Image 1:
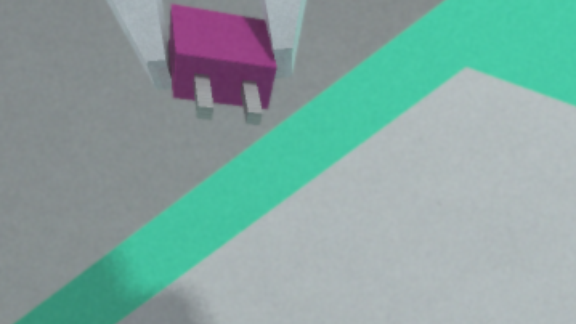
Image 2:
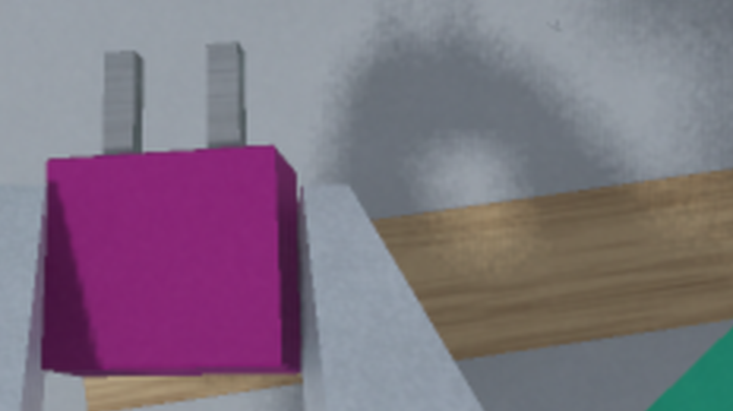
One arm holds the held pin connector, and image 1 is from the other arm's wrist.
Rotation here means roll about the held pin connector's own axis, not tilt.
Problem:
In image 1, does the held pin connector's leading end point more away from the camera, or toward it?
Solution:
Toward

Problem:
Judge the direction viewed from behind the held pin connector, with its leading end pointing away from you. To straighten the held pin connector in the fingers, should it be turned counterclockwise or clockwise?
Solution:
Clockwise

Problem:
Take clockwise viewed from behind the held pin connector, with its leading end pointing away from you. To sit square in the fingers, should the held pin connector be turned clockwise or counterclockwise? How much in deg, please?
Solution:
15° clockwise
